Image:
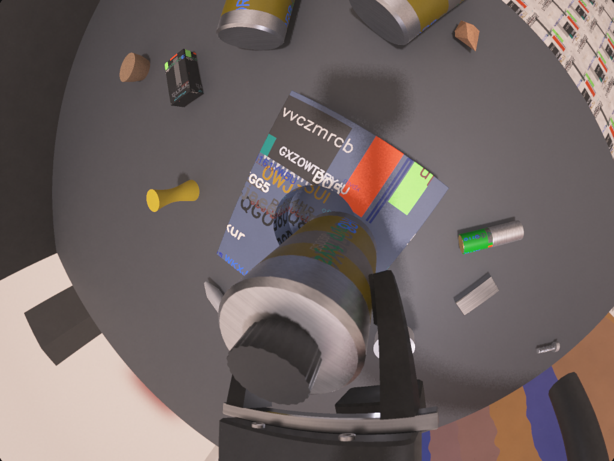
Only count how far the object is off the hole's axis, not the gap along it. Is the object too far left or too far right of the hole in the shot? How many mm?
Right, 16.6 mm
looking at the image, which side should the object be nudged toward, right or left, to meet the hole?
left
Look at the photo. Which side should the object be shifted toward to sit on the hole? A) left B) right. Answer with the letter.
A
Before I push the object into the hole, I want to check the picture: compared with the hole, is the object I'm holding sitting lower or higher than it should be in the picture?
lower
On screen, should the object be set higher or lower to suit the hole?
higher
